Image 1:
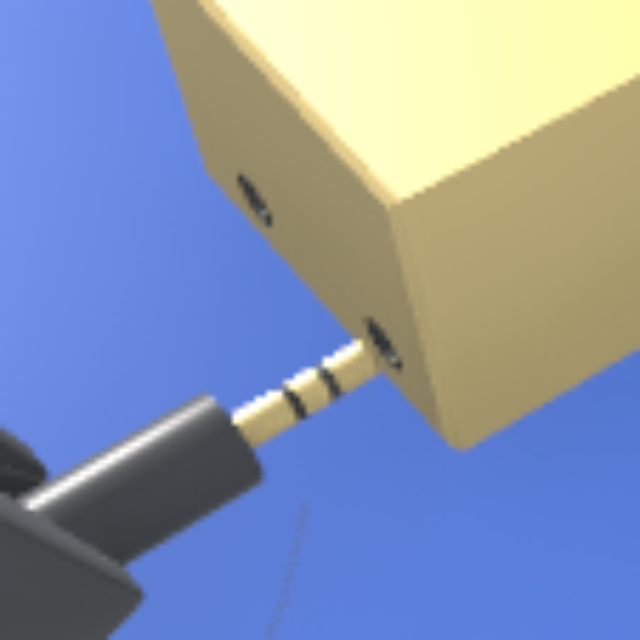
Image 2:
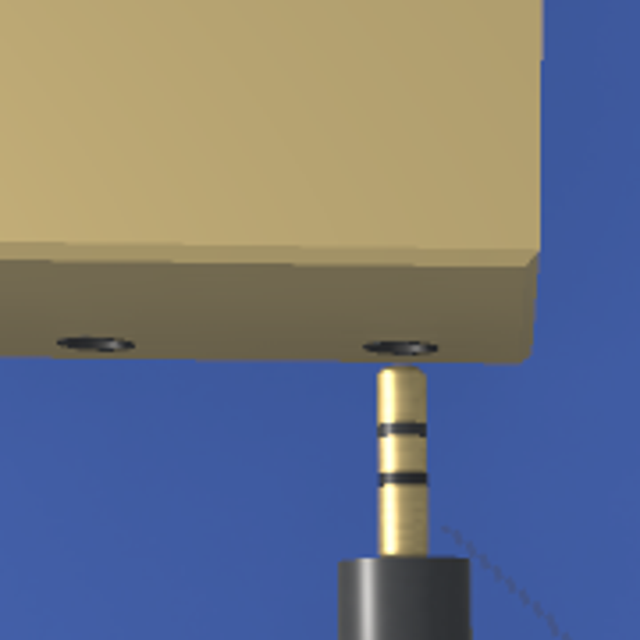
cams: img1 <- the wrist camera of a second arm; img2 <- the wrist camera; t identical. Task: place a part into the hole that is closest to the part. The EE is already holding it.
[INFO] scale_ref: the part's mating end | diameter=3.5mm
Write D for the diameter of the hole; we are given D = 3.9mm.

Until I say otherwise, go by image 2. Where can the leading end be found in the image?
(401, 367)
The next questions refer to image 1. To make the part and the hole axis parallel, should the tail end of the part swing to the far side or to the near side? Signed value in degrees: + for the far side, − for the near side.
1
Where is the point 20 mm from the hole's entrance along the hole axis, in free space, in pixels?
(179, 457)
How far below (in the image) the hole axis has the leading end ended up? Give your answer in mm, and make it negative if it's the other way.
0.4
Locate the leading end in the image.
(371, 355)
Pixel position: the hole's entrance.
(383, 344)
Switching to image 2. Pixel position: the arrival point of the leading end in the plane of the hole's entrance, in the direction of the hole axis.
(401, 349)
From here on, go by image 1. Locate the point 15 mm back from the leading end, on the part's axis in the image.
(222, 443)
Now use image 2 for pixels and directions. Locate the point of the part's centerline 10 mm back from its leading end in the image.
(403, 505)
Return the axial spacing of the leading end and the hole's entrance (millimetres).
1.4
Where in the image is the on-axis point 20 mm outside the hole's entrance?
(395, 626)
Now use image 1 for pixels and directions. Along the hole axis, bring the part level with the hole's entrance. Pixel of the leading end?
(384, 348)
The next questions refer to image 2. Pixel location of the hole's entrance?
(401, 347)
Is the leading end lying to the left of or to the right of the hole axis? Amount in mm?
0.0 mm
